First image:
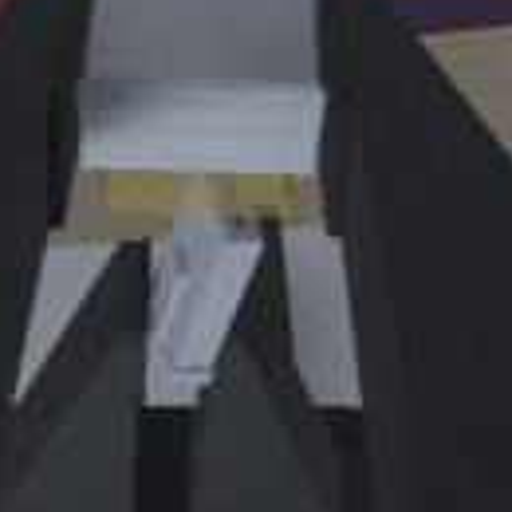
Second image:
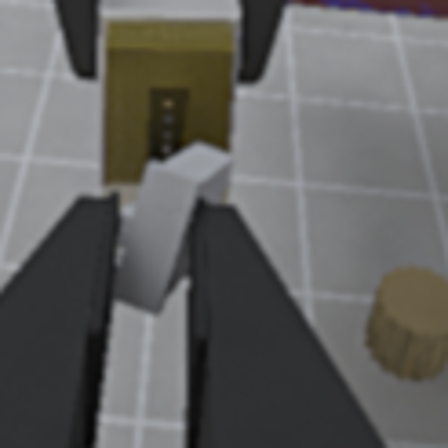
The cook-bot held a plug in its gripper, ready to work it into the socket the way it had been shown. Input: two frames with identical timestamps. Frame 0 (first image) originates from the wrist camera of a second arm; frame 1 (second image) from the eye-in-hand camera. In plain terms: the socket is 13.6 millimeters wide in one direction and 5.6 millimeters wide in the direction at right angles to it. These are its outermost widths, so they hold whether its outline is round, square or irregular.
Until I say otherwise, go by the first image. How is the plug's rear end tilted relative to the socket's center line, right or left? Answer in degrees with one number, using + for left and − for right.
15

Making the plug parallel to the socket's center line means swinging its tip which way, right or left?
left

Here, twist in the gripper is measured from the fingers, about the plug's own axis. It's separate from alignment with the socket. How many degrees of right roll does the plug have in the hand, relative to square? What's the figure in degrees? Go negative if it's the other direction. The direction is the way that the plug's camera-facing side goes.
13

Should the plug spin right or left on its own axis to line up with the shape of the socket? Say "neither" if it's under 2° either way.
left

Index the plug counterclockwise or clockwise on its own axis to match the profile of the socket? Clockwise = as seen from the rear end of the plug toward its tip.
counterclockwise

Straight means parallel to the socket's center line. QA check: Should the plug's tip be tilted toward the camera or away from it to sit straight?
The tip should be tilted 18° toward the camera.

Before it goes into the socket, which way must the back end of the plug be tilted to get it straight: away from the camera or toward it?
The back end must be tilted 18° away from the camera.

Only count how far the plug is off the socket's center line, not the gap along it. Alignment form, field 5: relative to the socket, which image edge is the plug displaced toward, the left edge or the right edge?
Right edge

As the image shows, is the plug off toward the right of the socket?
Yes
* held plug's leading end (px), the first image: [231, 197]
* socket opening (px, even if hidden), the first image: [200, 101]
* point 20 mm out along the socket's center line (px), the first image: [196, 197]
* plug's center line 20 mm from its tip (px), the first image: [183, 315]
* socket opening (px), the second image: [167, 131]
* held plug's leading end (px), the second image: [201, 198]
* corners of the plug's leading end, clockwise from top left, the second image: [198, 143], [235, 156], [205, 254], [168, 241]
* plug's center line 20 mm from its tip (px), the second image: [160, 234]
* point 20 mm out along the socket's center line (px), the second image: [168, 200]
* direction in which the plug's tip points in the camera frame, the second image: [0.23, 0.00, 0.97]
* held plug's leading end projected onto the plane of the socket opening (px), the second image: [196, 131]
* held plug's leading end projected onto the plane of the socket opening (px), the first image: [238, 103]

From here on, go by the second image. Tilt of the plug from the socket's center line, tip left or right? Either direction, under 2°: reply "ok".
right

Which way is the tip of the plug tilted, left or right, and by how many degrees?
Right, 14 degrees

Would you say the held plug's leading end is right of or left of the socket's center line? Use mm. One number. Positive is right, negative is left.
4.2
